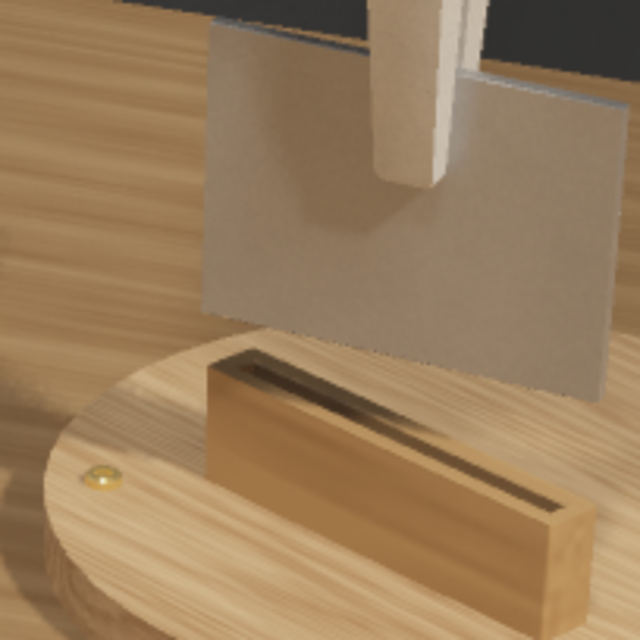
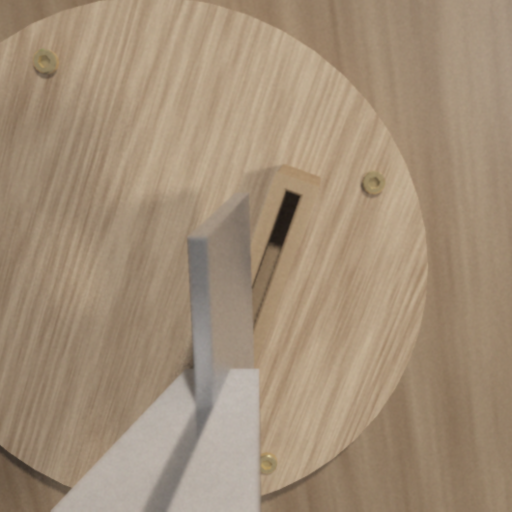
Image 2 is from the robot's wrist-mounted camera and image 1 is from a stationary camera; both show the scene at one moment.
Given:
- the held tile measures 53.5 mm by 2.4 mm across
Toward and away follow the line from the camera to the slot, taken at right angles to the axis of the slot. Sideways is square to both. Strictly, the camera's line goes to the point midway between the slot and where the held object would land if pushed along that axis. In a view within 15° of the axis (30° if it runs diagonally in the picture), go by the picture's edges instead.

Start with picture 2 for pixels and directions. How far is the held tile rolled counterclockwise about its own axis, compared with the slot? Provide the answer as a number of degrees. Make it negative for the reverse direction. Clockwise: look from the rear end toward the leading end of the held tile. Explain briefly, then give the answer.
Across its leading end, its midline runs from (240, 339) to (253, 339)
Matched to the slot, that would run from (240, 337) to (253, 341)
So it's rolled about 20° counterclockwise
Answer: 20
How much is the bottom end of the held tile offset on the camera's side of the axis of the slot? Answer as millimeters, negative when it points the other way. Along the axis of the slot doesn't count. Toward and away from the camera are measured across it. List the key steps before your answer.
Picture 2: leading end at (246, 339), slot at (247, 320)
Picture 1: leading end at (400, 354), slot at (397, 433)
Let g be the gap along the axis, d the offset away from picture 2's camera, and s the offset to the right in picture 2
s ≈ 1.1 mm
In picture 2 it looks 3.1 mm out along the axis: 0.34 g + 0.94 d - 0.01 s = 3.1
In picture 1 it looks 9.8 mm out along the axis: 0.9 g + 0.3 d - 0.32 s = 9.8
Solving: g = 11.6 mm, d = -0.9 mm
Answer: 0.9
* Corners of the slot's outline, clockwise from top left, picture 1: (236, 366), (253, 360), (566, 504), (549, 511)
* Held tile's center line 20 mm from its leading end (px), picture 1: (408, 205)
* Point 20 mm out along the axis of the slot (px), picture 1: (405, 288)
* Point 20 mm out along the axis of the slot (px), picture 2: (232, 358)
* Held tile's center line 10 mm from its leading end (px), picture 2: (239, 360)
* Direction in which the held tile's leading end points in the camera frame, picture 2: [0.00, -0.22, 0.98]
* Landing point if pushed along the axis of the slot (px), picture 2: (254, 318)
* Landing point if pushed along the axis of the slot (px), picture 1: (396, 438)
